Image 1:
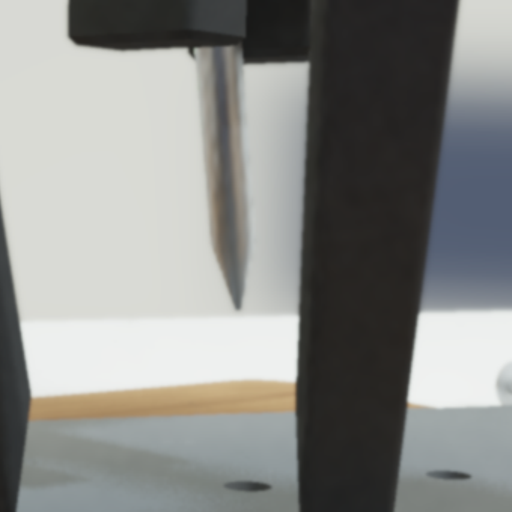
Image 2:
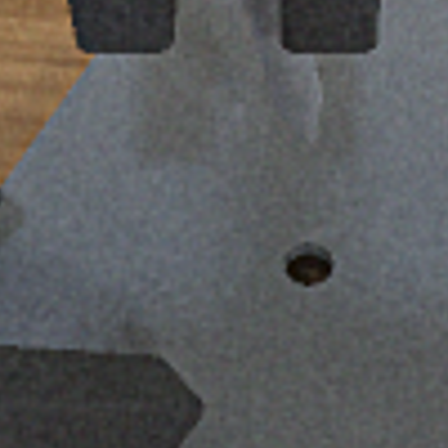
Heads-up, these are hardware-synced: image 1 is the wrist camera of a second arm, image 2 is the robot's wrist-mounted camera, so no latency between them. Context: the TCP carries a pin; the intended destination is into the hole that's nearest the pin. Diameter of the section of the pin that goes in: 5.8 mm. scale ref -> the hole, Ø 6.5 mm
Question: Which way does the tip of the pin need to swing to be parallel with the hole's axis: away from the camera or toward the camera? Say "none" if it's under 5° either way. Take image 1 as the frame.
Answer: toward
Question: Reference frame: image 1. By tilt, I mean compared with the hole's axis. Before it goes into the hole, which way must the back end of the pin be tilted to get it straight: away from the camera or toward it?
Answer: The back end must be tilted 7° away from the camera.
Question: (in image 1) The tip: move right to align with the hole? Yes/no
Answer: yes
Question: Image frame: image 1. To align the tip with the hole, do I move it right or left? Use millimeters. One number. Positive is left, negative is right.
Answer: -2
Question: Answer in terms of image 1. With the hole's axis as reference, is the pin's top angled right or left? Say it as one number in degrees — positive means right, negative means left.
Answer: -6
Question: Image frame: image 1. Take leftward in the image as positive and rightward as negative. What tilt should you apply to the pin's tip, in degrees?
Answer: 6°
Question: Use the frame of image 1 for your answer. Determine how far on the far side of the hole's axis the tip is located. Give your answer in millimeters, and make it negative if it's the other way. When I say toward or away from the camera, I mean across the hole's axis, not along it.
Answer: 2
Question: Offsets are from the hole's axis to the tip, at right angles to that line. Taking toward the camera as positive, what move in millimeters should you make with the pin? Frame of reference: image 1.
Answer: 2 mm
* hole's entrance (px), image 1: [247, 486]
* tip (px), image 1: [238, 310]
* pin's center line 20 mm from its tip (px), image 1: [226, 152]
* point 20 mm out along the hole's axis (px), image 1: [253, 334]
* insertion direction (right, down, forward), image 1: [-0.03, 0.97, 0.23]
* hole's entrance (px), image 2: [308, 264]
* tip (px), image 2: [310, 141]
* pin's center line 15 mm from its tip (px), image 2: [288, 63]
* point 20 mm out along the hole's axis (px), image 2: [308, 175]
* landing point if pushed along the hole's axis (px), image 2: [310, 244]
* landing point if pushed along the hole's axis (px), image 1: [232, 482]
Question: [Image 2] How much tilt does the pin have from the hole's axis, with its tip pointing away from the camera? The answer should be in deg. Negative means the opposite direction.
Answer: 0
